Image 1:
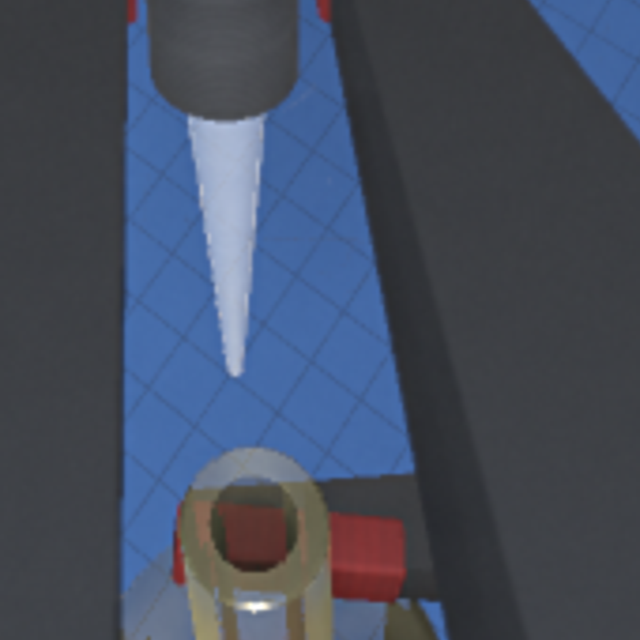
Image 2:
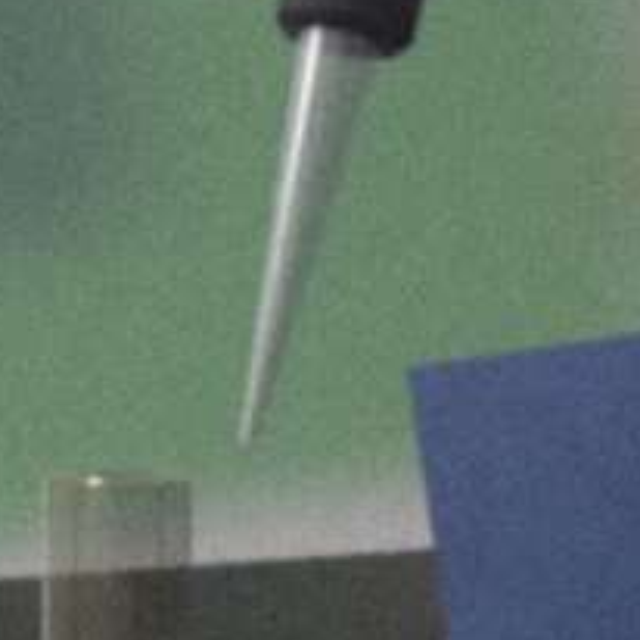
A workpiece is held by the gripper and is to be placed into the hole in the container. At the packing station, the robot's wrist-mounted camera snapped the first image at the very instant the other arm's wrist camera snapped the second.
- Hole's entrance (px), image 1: (254,523)
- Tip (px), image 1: (235,368)
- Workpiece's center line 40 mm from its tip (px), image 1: (223,24)
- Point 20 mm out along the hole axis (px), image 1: (244,416)
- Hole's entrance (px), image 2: (117,474)
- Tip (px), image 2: (247,442)
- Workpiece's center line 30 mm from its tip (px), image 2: (327,99)
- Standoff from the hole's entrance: 2.7 mm
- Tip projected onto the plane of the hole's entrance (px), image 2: (247,472)
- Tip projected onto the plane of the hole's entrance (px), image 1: (236,382)
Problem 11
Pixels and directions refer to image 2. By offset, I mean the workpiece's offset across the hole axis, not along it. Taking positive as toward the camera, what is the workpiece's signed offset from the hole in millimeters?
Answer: -2.8 mm
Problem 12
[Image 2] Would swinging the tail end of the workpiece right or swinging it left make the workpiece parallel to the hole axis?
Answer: Left
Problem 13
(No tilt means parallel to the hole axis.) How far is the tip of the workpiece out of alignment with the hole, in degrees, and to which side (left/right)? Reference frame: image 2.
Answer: 13 degrees, left
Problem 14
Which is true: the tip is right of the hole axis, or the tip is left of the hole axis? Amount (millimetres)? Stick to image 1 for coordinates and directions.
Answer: Left, 0.4 mm
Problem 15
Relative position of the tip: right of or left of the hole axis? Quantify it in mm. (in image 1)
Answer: Left, 0.4 mm
